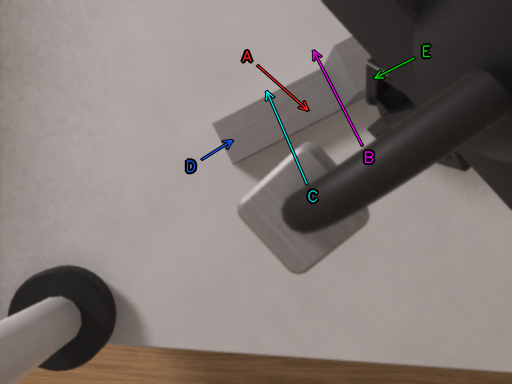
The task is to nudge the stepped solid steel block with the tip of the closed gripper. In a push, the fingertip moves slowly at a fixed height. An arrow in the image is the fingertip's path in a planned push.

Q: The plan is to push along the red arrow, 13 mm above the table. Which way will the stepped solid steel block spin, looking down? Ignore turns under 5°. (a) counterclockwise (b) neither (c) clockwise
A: a
